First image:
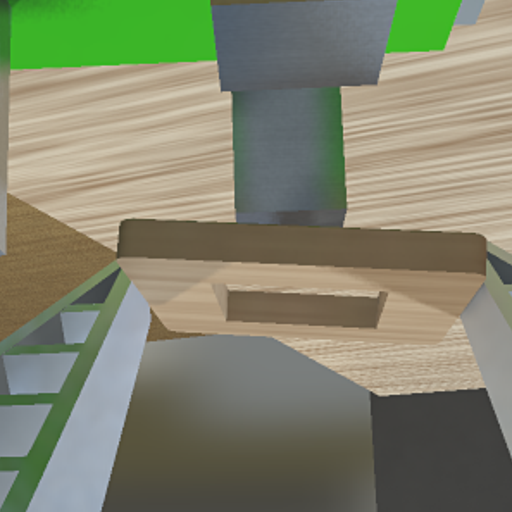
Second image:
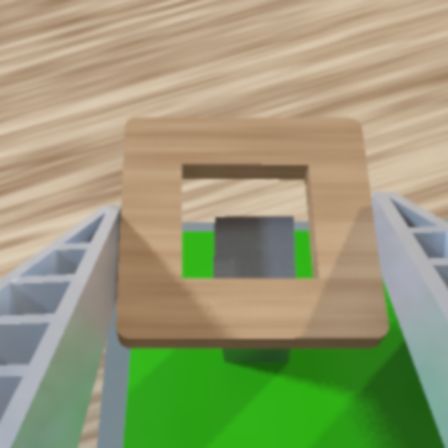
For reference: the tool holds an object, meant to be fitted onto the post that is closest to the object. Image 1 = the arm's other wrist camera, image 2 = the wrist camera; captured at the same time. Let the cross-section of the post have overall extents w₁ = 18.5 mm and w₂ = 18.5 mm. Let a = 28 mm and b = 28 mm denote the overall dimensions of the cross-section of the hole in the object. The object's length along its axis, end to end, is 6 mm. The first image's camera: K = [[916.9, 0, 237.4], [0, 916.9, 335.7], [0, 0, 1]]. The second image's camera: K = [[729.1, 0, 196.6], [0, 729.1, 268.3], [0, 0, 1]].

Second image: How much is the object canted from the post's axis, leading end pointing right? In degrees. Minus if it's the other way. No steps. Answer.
-6
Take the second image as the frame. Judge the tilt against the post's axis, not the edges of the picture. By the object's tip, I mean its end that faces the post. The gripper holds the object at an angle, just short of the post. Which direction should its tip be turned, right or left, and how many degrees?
Right, 6 degrees
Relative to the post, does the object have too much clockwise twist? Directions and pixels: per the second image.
No.
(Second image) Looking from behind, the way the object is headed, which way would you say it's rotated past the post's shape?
Counterclockwise.
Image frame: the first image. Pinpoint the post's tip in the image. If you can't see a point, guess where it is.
(289, 228)
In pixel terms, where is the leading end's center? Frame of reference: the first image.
(301, 274)
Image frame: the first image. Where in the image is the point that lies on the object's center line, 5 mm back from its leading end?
(300, 302)
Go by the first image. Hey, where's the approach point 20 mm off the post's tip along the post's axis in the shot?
(294, 340)
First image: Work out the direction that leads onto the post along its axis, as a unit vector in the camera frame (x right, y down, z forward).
[-0.03, -0.98, 0.20]
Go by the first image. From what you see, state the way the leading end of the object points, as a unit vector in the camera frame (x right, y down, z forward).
[0.07, -0.98, 0.19]
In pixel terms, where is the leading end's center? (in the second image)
(245, 233)
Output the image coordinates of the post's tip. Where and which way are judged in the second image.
(254, 250)
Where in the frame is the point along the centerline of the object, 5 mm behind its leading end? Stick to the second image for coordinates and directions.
(247, 221)
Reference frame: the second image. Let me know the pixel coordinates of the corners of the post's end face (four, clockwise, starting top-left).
(214, 216), (293, 215), (295, 287), (212, 287)
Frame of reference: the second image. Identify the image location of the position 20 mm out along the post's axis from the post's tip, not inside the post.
(252, 205)
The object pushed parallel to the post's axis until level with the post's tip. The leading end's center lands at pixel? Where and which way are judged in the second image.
(246, 250)
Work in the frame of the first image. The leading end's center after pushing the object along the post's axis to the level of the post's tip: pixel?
(299, 228)
